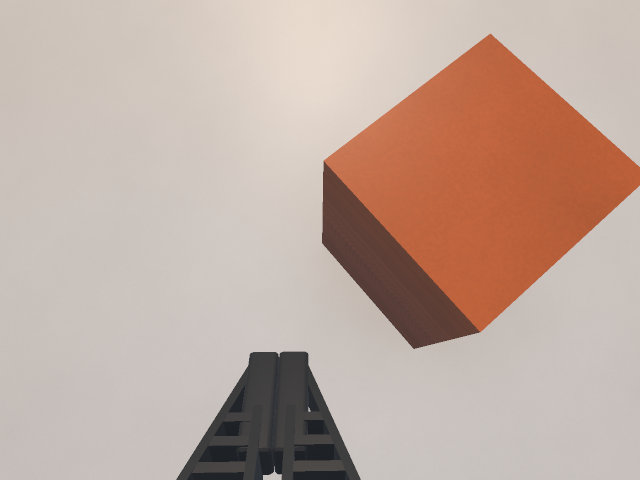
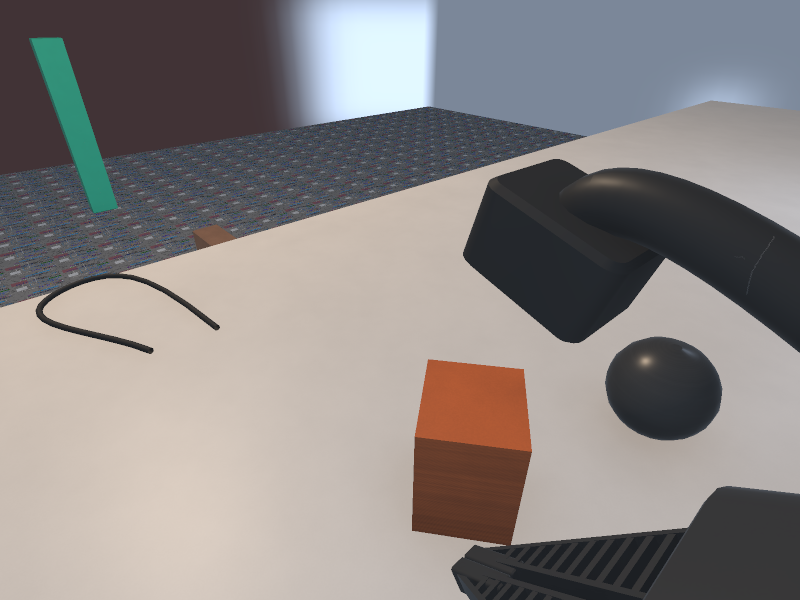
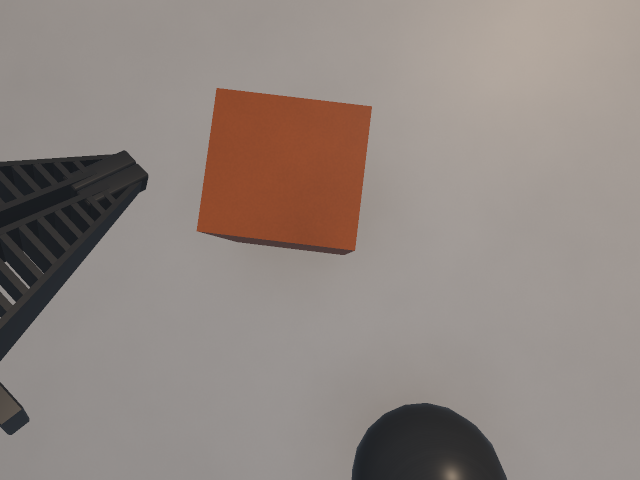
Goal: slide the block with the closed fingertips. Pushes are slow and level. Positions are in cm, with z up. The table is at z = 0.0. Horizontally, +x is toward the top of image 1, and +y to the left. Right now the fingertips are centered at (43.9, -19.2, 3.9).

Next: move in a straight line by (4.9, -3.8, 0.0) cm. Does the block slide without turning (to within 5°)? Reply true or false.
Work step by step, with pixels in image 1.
The push goes from (280, 364) to (418, 182).
In image 1, it goes mostly up.
The center of mass is at (445, 218). Projected to the push's height, it's at (451, 211).
The push's line passes left of the center of mass.
Pushing up, left of the center of mass, turns it clockwise.
Answer: false
